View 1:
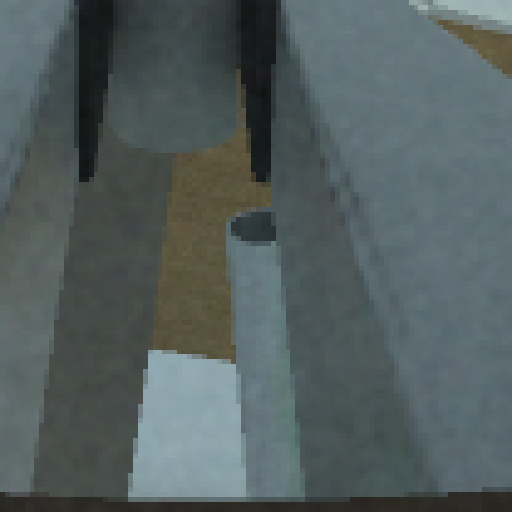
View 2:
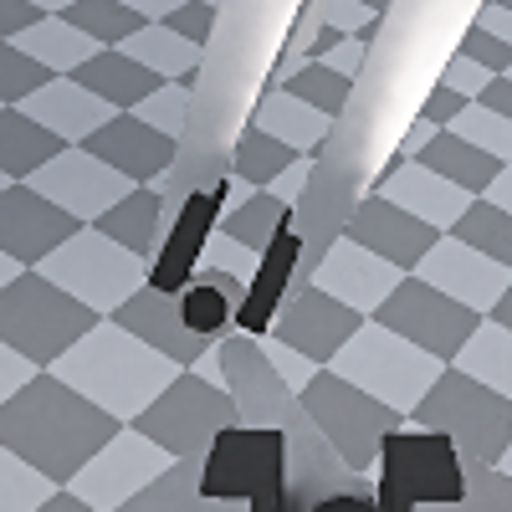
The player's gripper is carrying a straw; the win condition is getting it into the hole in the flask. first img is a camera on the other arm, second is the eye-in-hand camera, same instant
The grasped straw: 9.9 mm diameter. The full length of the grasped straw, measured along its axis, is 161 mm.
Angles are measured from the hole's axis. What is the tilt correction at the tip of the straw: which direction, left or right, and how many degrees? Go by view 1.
Right, 5.7°
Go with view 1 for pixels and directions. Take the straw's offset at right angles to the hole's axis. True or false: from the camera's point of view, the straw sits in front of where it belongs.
False
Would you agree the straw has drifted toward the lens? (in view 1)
No
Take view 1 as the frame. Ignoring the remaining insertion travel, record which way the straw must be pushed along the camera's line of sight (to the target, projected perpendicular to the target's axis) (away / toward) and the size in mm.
Toward, 6.0 mm
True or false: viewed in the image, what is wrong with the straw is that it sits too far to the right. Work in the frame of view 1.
True
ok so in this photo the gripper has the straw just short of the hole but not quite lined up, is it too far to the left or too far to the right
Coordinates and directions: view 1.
too far to the right
